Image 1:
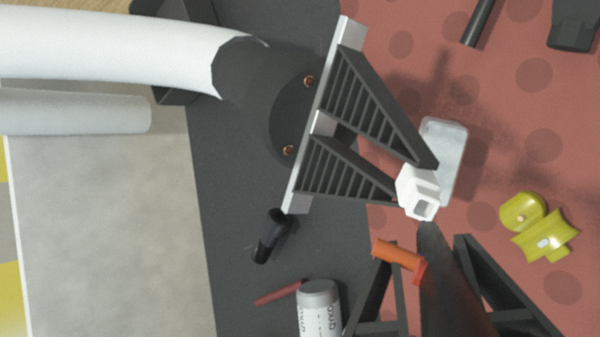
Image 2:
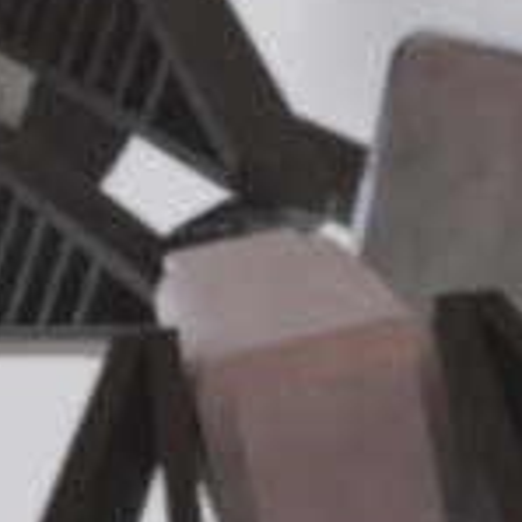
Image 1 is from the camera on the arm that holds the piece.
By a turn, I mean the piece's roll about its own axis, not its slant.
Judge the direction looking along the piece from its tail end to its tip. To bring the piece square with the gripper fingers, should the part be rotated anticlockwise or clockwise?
anticlockwise

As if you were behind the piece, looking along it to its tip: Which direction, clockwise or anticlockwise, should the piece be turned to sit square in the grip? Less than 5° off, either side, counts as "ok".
anticlockwise
